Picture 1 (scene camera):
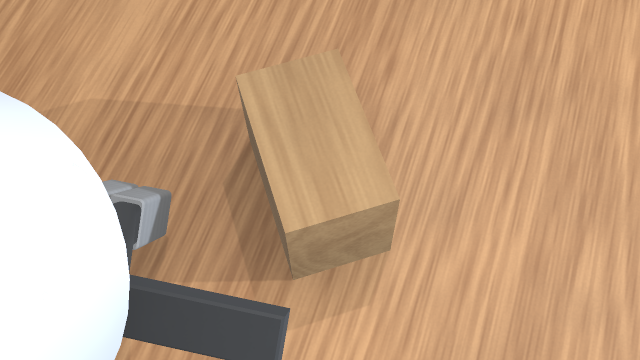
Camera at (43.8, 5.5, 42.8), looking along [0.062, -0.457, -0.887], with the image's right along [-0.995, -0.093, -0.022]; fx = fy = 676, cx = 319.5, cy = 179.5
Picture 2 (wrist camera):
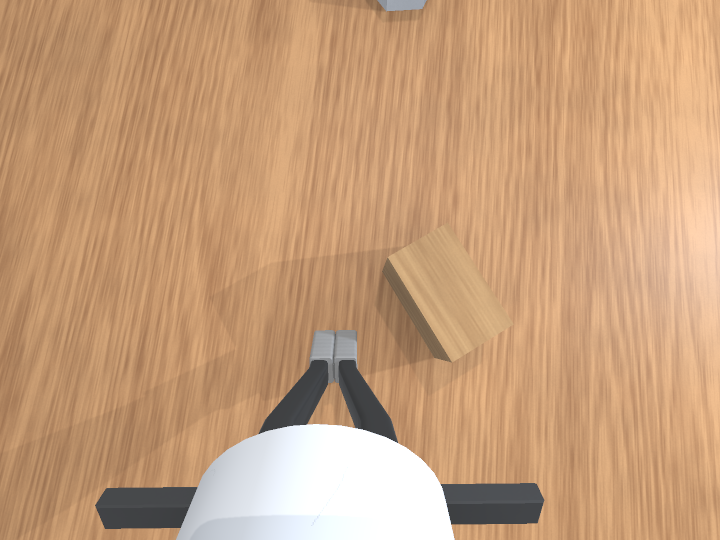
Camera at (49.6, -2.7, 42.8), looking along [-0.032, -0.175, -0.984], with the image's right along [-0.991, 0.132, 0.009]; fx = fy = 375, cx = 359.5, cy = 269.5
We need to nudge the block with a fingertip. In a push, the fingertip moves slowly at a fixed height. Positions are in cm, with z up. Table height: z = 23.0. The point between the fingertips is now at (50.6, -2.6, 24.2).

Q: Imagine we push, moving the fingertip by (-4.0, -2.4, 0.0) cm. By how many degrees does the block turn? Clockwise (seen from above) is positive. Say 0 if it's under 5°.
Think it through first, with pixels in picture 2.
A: The push goes from (335, 342) to (410, 282).
In picture 2, it goes mostly right.
The center of mass is at (440, 294).
The push's line passes above the center of mass.
Pushing right, above the center of mass, turns it clockwise.
Answer: 23
